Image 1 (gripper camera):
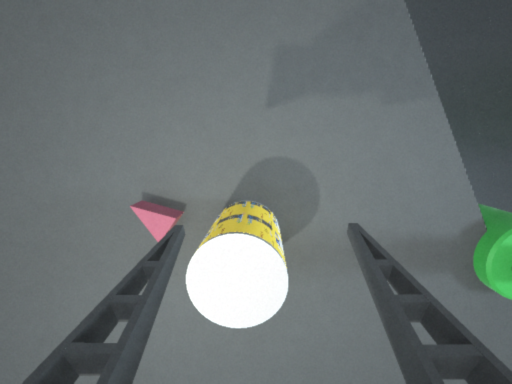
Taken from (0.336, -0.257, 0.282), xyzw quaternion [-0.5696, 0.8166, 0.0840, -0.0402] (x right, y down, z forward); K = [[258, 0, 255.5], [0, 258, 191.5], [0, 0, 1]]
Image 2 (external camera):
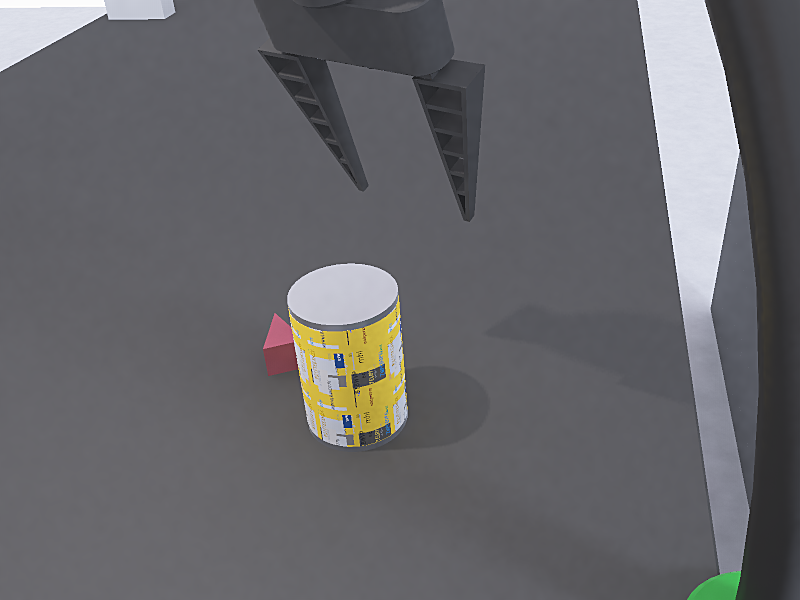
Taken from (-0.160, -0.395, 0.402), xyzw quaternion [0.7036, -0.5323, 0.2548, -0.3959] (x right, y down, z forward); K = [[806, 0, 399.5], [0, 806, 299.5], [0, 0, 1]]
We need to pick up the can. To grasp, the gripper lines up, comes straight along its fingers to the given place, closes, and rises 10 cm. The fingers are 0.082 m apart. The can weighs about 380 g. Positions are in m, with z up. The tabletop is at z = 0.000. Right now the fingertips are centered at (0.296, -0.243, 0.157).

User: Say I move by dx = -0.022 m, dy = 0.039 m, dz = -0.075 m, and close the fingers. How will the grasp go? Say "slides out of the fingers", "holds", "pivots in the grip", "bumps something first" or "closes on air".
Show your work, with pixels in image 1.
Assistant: Open fingertips: (178, 239) and (278, 238)
Their height above the table: 0.082 m
Way in: a finger hits the can at (280, 269).
Answer: bumps something first

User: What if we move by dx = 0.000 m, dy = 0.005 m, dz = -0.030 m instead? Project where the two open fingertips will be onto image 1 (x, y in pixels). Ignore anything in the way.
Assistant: (191, 216) and (323, 215)
